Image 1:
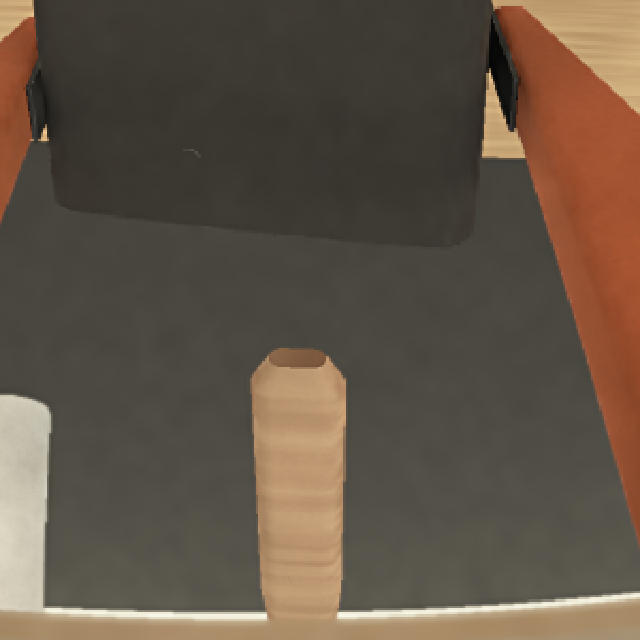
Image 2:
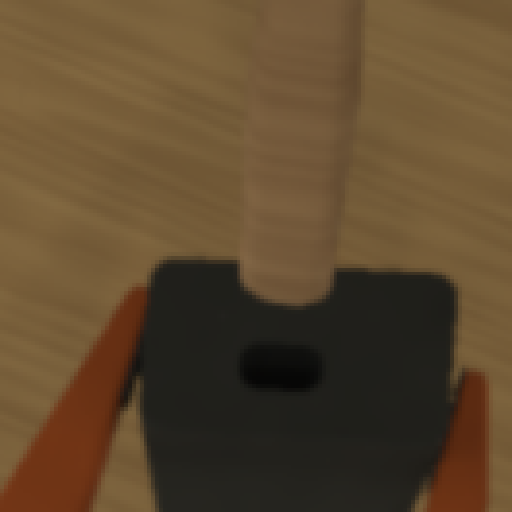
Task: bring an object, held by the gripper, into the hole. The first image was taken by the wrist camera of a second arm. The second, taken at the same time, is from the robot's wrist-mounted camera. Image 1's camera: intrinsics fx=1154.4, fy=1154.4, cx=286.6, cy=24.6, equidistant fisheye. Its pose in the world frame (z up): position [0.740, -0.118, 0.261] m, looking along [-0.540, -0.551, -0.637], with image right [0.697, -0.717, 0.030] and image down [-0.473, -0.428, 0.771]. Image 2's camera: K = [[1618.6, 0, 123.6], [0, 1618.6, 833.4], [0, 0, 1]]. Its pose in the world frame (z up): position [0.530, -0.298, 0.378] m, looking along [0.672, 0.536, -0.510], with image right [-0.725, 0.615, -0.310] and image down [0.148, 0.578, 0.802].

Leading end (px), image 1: x=297, y=358
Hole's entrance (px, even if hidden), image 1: x=290, y=188
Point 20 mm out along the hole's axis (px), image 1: x=292, y=332
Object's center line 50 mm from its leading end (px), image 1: x=301, y=599
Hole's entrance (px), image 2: x=280, y=367
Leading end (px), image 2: x=284, y=290
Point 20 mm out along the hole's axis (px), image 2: x=285, y=315
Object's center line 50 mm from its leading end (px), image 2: x=305, y=68
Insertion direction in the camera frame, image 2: [0.07, 0.06, 1.00]
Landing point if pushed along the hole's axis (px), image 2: x=279, y=357
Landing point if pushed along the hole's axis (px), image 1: x=295, y=182
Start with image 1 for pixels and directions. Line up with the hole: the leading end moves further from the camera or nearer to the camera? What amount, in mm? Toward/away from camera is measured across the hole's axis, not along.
Nearer, 1.3 mm
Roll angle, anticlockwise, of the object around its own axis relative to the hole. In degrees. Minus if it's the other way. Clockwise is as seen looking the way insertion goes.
-6
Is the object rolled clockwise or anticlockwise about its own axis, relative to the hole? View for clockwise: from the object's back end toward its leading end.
Clockwise
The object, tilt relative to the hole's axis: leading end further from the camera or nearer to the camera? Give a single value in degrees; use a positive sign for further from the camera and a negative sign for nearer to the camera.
-3
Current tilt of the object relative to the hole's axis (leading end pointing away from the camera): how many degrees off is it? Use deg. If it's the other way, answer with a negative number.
-3
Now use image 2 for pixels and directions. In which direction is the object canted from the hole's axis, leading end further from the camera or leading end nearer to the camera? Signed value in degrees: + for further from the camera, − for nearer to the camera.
-3
